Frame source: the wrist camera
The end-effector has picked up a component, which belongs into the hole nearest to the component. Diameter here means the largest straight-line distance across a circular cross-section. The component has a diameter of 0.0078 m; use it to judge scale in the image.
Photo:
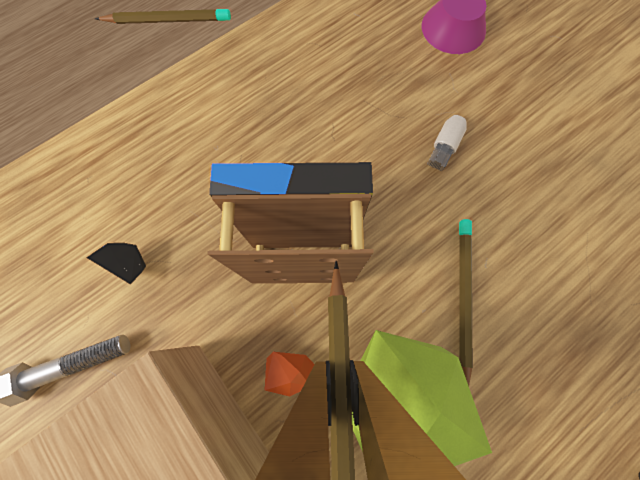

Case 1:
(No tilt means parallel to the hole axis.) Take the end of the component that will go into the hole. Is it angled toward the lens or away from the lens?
Away from the lens

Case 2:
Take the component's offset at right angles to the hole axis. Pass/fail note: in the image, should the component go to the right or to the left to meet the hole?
To the left

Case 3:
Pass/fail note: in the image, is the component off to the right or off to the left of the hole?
Off to the right

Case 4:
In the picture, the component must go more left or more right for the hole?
More left
